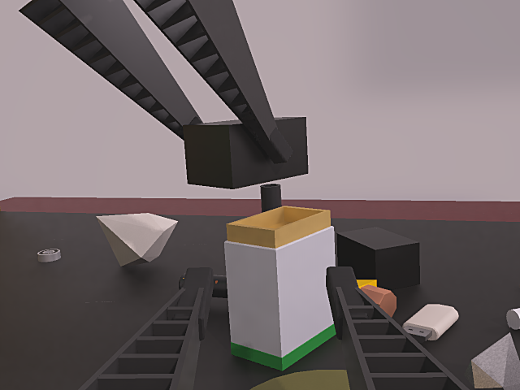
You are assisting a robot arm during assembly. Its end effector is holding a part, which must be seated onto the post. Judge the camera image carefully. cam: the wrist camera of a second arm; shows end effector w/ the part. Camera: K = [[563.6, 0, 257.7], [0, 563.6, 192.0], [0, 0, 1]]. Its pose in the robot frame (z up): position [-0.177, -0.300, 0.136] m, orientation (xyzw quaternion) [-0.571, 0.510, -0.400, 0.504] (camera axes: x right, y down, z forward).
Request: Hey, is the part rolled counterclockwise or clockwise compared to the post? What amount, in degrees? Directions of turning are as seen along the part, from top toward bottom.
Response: Clockwise, 7 degrees
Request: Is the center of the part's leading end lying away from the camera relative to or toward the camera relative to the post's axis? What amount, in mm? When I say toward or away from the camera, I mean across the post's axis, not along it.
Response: Unclear from this view: probably between 4 mm toward and 6 mm away. A closer look or another angle would help.
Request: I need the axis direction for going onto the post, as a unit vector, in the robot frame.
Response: [0.00, 0.00, -1.00]
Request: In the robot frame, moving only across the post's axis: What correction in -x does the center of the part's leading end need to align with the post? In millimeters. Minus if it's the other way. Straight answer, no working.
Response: -2
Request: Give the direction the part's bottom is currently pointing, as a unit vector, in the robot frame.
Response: [0.00, 0.00, -1.00]
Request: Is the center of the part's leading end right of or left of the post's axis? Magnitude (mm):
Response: Left, 15 mm
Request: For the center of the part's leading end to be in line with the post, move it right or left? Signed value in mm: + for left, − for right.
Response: -15
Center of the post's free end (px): (279, 216)
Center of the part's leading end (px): (249, 178)
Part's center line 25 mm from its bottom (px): (246, 130)
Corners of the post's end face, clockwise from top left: (226, 224), (284, 205), (330, 210), (274, 230)
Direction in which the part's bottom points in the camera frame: [0.06, 0.98, 0.17]
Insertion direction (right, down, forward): [0.06, 0.98, 0.17]
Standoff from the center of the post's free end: 21 mm
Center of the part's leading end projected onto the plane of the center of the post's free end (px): (251, 218)
